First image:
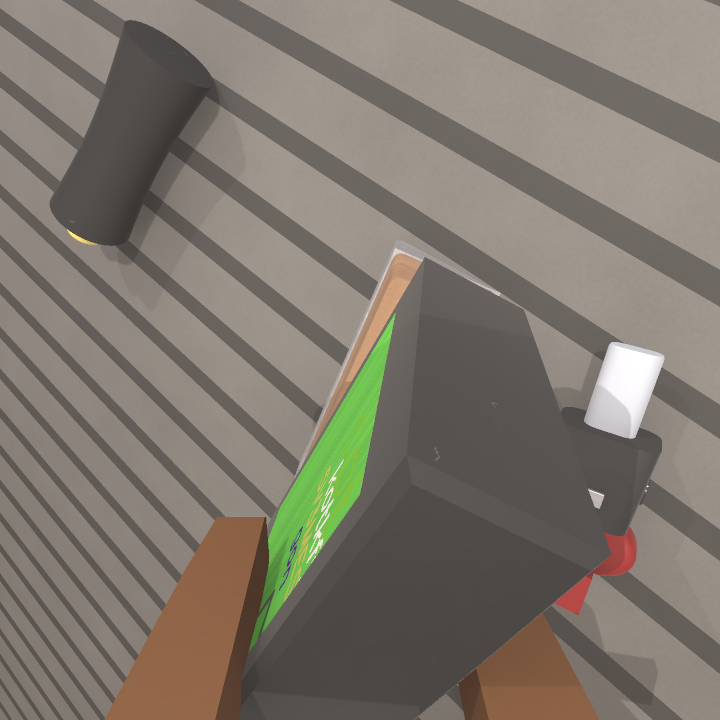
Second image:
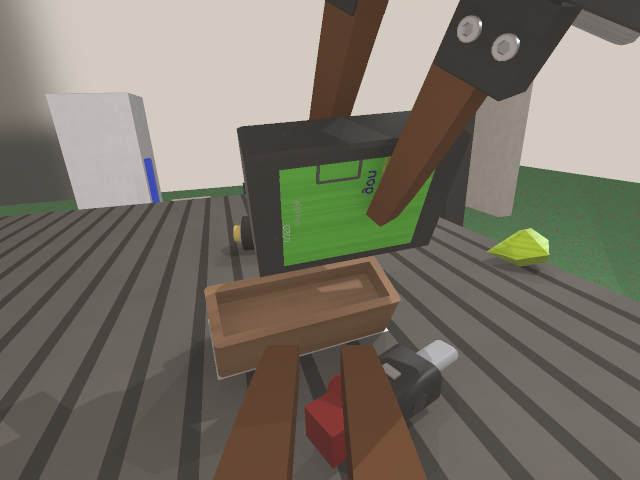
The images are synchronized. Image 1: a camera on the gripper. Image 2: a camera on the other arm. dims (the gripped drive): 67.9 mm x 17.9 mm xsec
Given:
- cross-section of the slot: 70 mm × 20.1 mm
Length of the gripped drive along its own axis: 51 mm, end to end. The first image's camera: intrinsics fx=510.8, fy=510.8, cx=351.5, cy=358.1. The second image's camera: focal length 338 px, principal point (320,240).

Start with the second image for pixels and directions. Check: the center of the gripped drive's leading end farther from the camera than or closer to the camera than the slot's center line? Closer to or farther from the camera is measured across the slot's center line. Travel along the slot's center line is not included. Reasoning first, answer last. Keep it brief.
The second image: leading end at (341,245), slot at (306,294)
The first image: leading end at (377,428), slot at (381,445)
Let g be the gap along the axis, d the offset away from the second image's camera, and s the offset to the right in the second image
s ≈ 9.8 mm
In the second image it looks 21.3 mm out along the axis: 0.6 g + 0.8 d - 0.05 s = 21.3
In the first image it looks -3.1 mm out along the axis: 0.55 g - 0.63 d - 0.55 s = -3.1
Solving: g = 19.0 mm, d = 13.0 mm
Final answer: farther

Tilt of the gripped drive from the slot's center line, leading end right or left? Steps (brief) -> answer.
Leading end at (341,245)
50 mm back along its center line: (356,130)
If it were straight, that would be at (371,129)
The difference has a component of 15.1 px left
At about 3.37 px/mm, that's 15.1 / 3.37 = 4.5 mm
Its tail end leans asin(4.5 / 50) = 5° that way, so its leading end points right
Final answer: right

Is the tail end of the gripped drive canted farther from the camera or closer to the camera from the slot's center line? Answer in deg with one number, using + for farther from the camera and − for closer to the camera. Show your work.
If it were straight, the gripped drive would be seen about 46° from end-on
It's seen about 43° from end-on
Its tail end leans 46 - 43 = 3° closer to the camera, so its leading end points farther from the camera
Final answer: -3

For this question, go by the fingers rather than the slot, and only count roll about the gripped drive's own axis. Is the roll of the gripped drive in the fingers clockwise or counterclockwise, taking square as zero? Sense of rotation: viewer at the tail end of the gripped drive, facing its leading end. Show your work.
Across its leading end, its midline runs from (260,260) to (414,232)
Square in the fingers, that would run from (275,288) to (393,212)
So it's rolled about 26° clockwise
Final answer: clockwise

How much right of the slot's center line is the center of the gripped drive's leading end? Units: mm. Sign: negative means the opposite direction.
9.8

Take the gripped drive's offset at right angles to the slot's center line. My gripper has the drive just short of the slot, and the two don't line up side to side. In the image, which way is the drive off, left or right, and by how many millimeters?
Right, 9.8 mm

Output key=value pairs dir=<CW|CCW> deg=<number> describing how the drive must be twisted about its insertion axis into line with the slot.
dir=CCW deg=5
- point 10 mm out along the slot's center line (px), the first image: (378,470)
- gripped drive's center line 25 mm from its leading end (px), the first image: (358,527)
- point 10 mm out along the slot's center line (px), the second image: (308,279)
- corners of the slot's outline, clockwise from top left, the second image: (215,292), (369,261), (390,295), (223,337)
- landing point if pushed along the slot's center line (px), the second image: (333,275)
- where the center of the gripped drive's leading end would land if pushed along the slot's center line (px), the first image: (382,383)

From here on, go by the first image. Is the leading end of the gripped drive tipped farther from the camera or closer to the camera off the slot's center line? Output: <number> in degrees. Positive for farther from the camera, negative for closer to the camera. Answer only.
-5

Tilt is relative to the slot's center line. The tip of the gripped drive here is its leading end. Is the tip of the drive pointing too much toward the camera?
Yes
